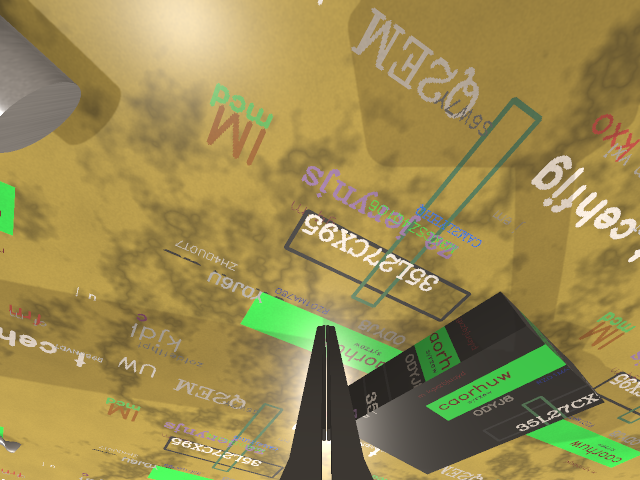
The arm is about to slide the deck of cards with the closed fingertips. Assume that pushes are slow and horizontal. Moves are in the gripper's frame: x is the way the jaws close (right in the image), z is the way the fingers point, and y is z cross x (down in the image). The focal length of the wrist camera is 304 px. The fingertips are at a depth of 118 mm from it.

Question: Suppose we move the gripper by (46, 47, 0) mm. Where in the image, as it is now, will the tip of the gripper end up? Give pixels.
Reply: (424, 402)

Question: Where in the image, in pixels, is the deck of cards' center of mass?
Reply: (458, 396)

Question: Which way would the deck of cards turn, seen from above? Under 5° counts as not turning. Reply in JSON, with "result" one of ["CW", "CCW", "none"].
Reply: {"result": "CCW"}

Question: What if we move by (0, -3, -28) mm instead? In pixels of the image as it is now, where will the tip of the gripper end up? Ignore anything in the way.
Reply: (326, 395)

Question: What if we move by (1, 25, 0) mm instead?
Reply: (328, 372)

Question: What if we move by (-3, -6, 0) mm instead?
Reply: (318, 319)
